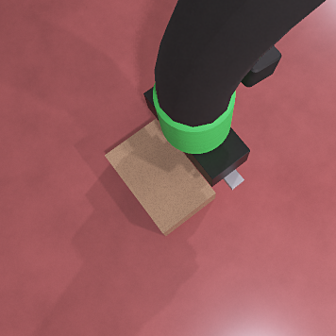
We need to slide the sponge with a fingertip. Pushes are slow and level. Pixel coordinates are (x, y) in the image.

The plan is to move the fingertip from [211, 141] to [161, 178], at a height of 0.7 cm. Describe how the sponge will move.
It slides along with almost no turn.
